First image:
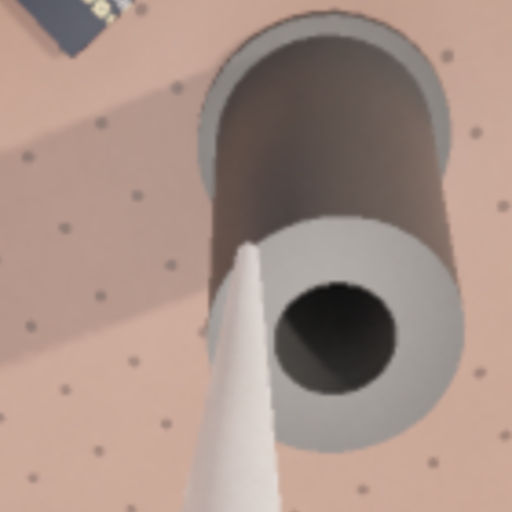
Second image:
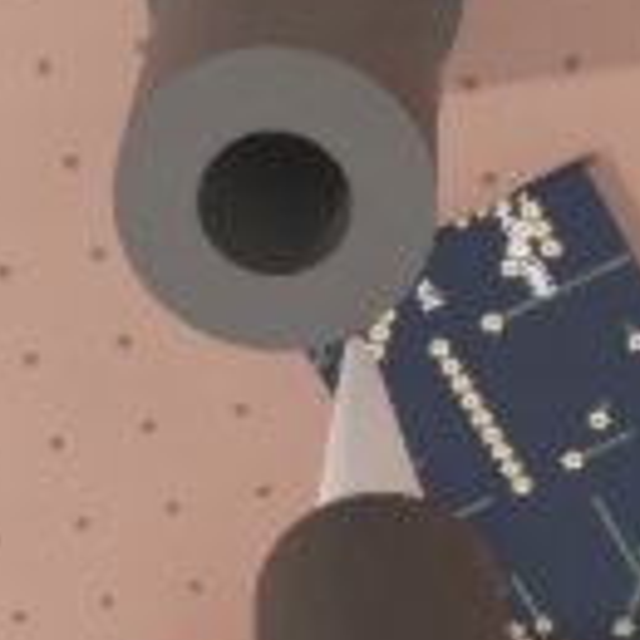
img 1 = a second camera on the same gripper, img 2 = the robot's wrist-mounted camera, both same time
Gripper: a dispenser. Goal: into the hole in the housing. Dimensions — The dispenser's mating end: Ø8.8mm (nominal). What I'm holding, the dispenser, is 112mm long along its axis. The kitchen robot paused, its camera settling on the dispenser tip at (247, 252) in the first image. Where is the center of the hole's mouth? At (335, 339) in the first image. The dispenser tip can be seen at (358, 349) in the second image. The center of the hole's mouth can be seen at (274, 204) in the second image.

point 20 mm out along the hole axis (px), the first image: (341, 451)
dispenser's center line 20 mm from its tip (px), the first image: (238, 390)
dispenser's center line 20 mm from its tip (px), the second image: (366, 448)
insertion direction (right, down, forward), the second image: [0.03, -0.55, 0.84]
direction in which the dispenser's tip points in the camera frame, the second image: [-0.03, -0.44, 0.90]
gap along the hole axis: 1.5 mm
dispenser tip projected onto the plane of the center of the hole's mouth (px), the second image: (358, 339)
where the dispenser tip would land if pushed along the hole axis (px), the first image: (247, 245)
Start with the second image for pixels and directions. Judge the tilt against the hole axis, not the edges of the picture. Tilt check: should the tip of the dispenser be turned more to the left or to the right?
right
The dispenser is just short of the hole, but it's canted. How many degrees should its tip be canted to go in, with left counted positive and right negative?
-2°
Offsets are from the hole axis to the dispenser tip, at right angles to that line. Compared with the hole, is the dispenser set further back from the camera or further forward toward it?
Further back
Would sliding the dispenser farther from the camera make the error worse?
Yes
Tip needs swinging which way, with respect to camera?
Toward the camera.
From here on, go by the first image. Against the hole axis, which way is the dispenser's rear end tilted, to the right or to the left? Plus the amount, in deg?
2 degrees left
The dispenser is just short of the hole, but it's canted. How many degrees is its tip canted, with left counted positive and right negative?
-2°
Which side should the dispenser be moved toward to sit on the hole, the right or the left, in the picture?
right
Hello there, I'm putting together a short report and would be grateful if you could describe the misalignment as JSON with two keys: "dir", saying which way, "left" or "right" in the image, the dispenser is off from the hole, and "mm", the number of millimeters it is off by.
{"dir": "left", "mm": 7.5}
